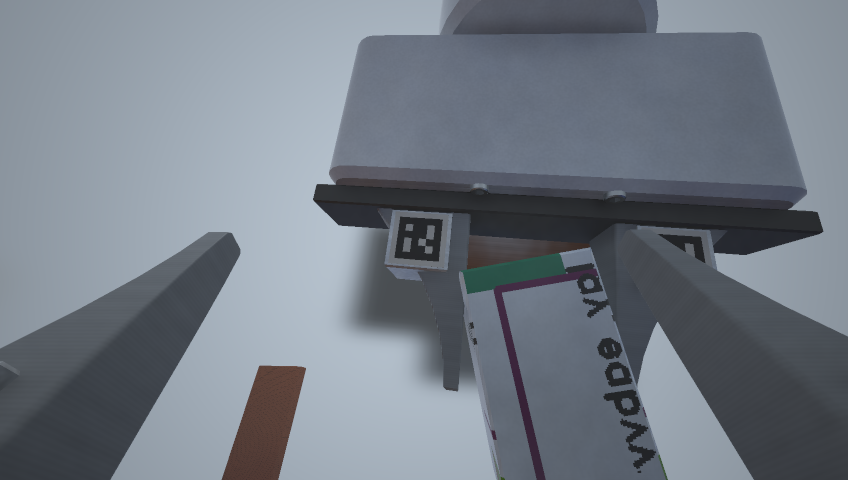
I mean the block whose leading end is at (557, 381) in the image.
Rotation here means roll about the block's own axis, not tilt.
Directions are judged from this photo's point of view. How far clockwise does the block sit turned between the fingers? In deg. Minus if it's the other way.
-15
